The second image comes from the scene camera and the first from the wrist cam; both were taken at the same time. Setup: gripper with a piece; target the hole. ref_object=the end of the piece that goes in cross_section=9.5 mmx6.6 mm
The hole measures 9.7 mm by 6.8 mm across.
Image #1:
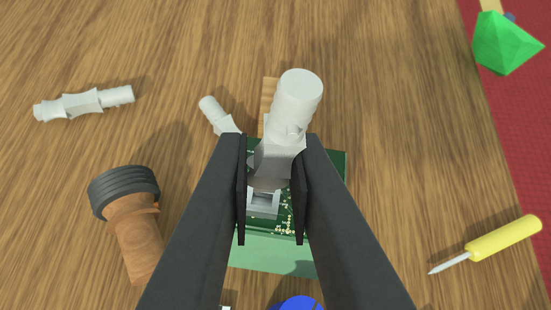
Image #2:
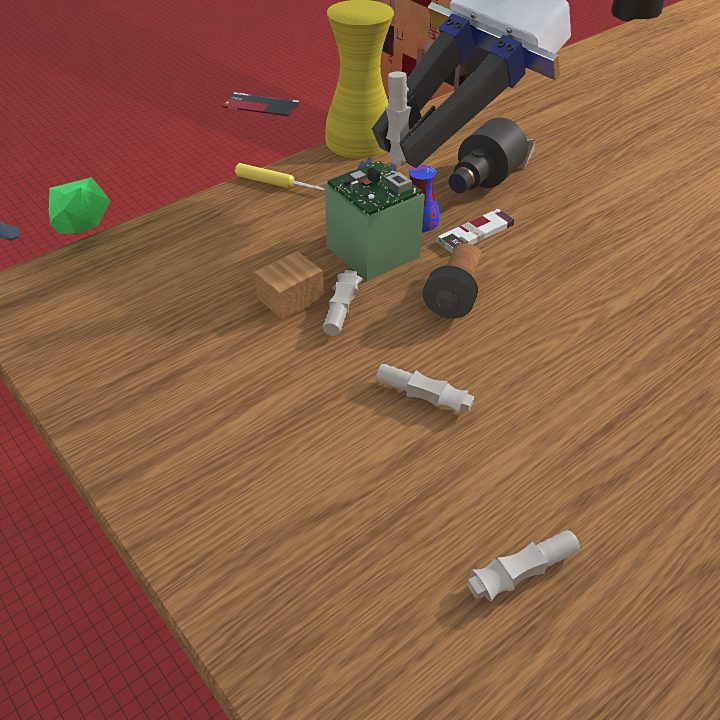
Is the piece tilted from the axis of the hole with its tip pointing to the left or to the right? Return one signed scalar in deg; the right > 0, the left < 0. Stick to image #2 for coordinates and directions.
4

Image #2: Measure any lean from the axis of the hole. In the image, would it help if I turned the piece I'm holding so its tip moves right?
No

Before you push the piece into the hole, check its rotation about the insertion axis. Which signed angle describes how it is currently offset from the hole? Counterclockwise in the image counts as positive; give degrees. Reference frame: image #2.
+8°

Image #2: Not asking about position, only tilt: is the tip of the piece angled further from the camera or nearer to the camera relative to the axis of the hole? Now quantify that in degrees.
Nearer, 5°

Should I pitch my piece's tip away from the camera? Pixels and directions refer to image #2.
Yes.
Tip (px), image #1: (263, 185)
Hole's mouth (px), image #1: (262, 199)
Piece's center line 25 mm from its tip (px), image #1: (274, 157)
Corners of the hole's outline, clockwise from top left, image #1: (253, 191), (273, 194), (271, 207), (250, 204)
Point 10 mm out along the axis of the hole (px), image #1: (263, 189)
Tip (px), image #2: (399, 163)
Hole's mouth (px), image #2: (398, 179)
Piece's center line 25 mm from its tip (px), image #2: (398, 132)
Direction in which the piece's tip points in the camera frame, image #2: [0.06, 0.77, 0.64]
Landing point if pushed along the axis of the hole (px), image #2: (398, 179)
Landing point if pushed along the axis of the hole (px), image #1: (261, 199)

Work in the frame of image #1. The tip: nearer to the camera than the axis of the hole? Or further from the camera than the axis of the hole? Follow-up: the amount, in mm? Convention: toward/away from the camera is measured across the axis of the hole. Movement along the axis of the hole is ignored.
Nearer, 0.1 mm
